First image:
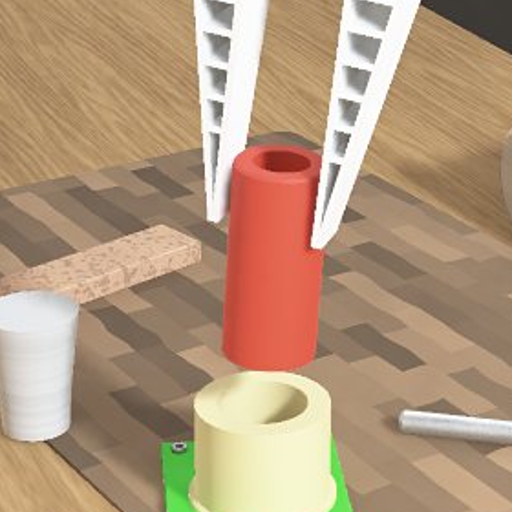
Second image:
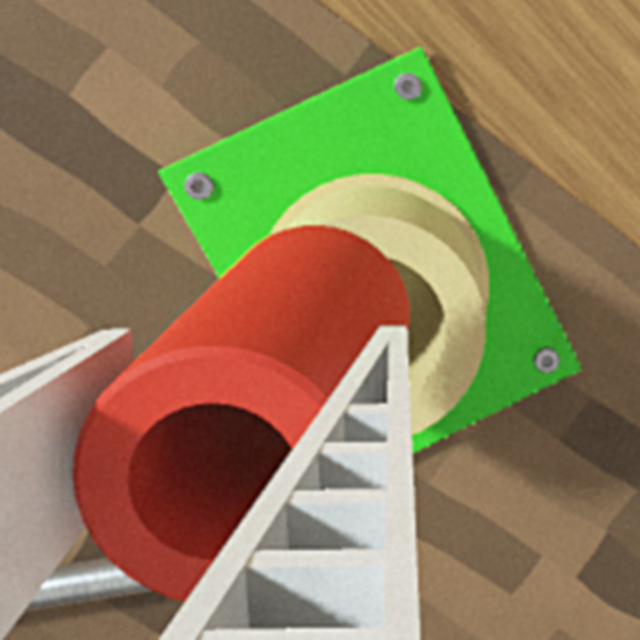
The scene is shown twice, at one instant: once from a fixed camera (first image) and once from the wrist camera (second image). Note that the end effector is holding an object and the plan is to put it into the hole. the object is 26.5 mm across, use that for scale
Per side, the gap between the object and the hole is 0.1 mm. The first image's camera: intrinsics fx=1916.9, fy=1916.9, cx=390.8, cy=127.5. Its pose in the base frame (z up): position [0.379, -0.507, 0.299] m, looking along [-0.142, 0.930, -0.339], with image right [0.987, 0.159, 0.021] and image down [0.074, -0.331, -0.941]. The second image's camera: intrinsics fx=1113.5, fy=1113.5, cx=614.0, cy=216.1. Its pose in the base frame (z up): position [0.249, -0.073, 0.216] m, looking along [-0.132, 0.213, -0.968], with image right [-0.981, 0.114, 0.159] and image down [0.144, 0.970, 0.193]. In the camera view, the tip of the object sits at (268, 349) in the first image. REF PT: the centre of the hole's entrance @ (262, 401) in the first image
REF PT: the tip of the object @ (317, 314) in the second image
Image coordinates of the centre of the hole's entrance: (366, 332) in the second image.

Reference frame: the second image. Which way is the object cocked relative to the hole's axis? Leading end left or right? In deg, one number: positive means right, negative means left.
4

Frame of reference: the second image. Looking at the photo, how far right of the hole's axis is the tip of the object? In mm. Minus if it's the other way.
-7.9

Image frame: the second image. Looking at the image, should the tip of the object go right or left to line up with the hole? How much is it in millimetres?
right, 7.9 mm

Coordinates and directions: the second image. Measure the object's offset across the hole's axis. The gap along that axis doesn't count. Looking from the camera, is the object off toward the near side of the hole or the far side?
Near side

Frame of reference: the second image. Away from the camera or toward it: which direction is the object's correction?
Away from the camera.
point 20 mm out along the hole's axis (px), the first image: (262, 340)
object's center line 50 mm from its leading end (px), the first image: (280, 186)
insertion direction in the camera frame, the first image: [-0.02, 0.94, 0.34]
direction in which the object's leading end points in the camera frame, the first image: [-0.09, 0.93, 0.36]
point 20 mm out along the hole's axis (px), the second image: (358, 371)
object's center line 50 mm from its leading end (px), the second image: (233, 451)
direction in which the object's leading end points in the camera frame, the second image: [-0.09, -0.19, 0.98]
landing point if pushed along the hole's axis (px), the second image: (330, 276)
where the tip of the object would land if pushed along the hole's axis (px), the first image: (268, 420)

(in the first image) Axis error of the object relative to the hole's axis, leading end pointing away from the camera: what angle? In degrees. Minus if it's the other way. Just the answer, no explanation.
1

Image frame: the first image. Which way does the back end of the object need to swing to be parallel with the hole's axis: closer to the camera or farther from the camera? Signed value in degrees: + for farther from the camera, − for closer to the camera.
1
